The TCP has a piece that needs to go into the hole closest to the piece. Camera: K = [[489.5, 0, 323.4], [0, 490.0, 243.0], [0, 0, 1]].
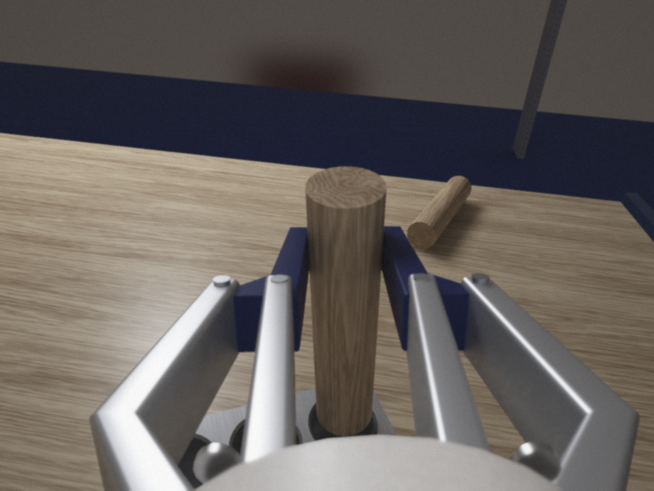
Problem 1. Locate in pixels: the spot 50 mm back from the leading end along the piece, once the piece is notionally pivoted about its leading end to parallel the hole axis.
[357, 341]
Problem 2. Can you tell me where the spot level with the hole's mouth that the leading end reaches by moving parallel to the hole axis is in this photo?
[343, 414]
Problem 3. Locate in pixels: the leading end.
[344, 410]
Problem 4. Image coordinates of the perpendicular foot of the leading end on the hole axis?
[343, 418]
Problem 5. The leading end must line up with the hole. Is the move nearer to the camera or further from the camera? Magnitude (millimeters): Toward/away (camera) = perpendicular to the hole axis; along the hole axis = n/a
nearer, 4.3 mm
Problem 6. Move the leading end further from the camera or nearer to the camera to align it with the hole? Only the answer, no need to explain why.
nearer
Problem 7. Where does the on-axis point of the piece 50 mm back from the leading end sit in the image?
[344, 341]
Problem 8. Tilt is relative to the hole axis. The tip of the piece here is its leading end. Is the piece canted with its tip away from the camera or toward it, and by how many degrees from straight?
Tip away from the camera, 2°
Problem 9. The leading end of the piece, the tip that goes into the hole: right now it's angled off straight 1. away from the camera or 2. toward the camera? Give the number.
1
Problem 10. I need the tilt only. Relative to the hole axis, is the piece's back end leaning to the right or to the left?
left
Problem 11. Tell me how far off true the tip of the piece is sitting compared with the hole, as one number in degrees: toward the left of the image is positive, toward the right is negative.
-6°
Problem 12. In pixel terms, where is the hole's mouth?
[343, 422]
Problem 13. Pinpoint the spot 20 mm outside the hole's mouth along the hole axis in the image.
[347, 397]
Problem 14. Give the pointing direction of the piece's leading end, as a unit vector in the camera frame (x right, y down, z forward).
[0.02, 0.80, 0.60]
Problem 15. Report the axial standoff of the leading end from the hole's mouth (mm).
3.5 mm
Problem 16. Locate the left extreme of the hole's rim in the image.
[311, 415]
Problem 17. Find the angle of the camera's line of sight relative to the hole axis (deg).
34°
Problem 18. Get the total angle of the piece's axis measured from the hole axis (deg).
6°
